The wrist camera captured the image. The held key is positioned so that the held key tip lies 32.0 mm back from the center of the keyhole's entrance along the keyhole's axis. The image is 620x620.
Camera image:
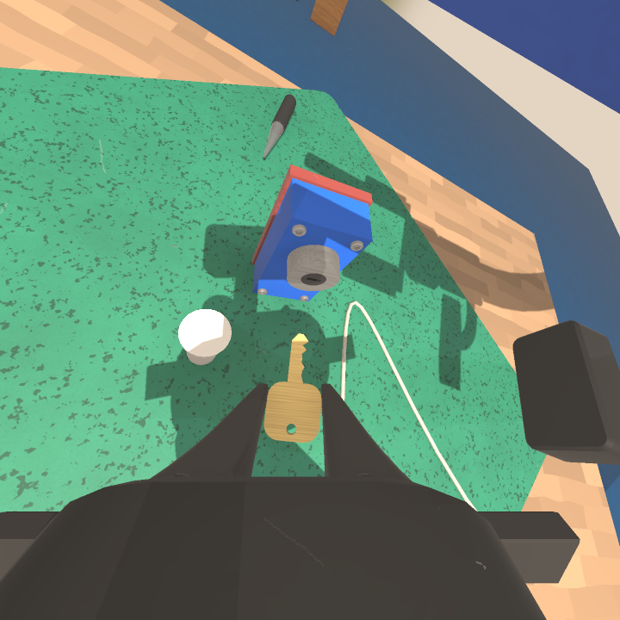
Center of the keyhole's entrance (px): (313, 279)
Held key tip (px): (301, 334)
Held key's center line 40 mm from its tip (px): (291, 434)
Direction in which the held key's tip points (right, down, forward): [0.09, -0.96, 0.27]
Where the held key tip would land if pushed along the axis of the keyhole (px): (301, 270)
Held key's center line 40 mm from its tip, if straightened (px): (301, 436)
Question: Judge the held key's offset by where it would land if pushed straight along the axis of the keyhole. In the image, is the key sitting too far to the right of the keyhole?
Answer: No
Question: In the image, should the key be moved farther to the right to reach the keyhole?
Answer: Yes
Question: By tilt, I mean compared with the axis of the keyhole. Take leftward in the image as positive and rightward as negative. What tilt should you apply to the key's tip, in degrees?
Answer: 6°
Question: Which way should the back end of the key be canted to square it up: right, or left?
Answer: It should be canted right.
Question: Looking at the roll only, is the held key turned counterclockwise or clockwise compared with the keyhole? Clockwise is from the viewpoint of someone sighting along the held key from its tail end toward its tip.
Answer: Counterclockwise
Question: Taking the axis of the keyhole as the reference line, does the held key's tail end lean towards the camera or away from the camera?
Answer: Away
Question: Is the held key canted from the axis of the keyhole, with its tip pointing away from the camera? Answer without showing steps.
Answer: No
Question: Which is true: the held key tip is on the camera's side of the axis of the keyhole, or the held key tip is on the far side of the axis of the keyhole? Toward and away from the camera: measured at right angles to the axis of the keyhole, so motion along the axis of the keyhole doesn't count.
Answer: Camera's side
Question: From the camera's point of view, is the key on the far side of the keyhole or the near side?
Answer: The near side
